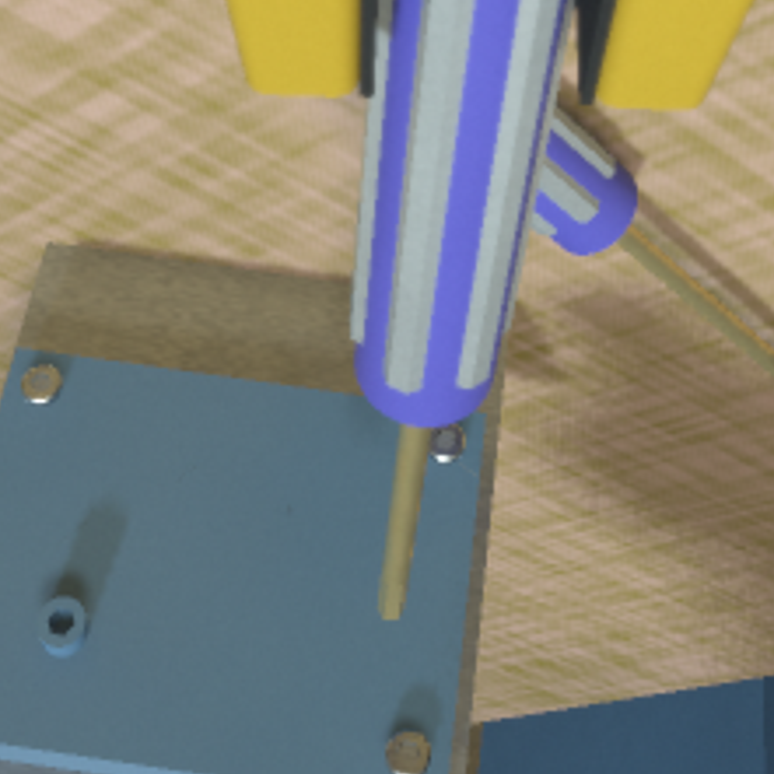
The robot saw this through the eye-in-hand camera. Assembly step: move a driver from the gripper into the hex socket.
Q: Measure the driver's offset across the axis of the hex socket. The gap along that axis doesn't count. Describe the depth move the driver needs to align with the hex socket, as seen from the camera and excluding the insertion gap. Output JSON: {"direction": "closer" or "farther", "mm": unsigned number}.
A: {"direction": "farther", "mm": 15.2}

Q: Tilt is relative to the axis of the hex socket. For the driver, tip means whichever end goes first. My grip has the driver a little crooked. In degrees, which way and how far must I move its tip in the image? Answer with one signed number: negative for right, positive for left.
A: -3°

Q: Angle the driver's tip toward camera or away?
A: away

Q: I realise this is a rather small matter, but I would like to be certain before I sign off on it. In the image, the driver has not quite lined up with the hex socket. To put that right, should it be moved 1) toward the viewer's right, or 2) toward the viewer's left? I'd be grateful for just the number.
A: 2

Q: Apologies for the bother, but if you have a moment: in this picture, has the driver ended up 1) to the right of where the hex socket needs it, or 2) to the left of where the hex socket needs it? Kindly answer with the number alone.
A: 1

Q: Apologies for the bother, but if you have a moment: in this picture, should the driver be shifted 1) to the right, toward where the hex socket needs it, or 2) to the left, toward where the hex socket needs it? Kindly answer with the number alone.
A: 2
